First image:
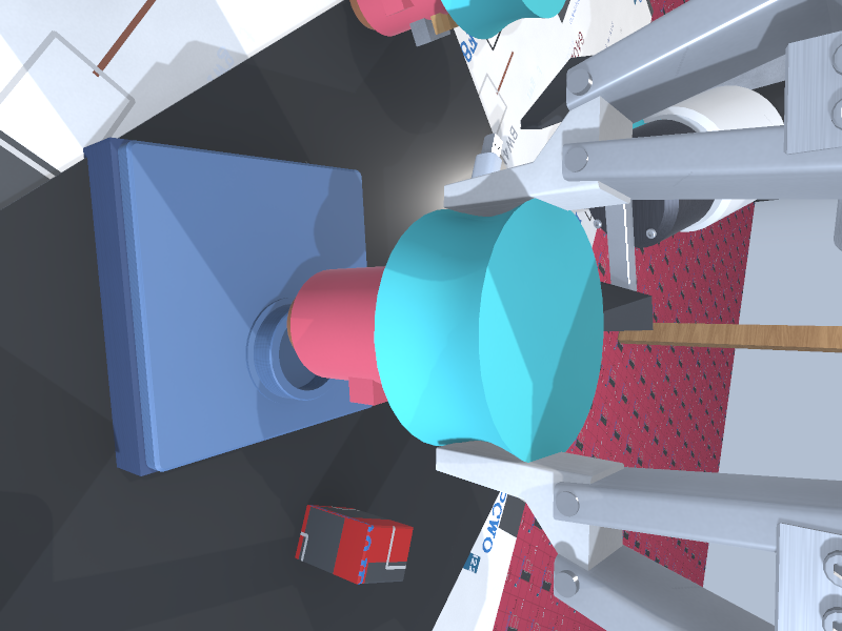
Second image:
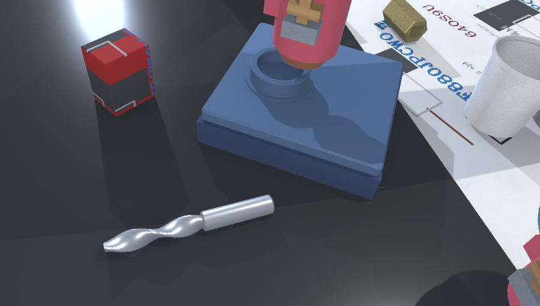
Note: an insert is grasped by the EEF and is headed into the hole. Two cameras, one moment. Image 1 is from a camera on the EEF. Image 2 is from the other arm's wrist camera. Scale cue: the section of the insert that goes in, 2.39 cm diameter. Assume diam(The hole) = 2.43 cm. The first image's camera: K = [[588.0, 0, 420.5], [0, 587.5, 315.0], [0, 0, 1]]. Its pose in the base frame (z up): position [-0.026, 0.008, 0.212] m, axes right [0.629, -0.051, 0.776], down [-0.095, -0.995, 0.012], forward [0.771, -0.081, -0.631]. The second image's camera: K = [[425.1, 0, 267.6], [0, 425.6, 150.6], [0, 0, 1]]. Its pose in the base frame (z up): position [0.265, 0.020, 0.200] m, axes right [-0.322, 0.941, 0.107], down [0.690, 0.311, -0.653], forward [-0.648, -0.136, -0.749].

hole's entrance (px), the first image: [310, 352]
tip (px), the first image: [317, 323]
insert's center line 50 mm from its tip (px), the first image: [451, 327]
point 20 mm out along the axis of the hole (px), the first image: [355, 355]
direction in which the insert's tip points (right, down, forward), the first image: [-0.78, -0.01, 0.63]
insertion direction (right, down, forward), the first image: [-0.78, -0.01, 0.63]
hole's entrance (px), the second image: [280, 64]
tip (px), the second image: [302, 55]
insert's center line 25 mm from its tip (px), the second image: [312, 9]
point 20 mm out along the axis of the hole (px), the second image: [286, 30]
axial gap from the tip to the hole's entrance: 7.3 mm
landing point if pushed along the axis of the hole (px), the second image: [300, 66]
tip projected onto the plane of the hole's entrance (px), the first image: [301, 322]
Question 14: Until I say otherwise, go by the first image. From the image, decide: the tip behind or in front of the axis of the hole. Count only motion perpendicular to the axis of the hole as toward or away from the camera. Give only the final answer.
in front
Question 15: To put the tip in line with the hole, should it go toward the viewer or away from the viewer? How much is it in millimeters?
away, 4.3 mm
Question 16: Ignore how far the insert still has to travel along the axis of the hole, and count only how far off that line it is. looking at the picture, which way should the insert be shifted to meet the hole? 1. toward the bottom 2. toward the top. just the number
1
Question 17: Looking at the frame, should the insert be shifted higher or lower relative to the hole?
Lower
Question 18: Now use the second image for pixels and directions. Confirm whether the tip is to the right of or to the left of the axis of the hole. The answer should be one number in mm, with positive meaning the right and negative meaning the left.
9.9
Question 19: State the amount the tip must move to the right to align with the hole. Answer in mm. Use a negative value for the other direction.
-9.9
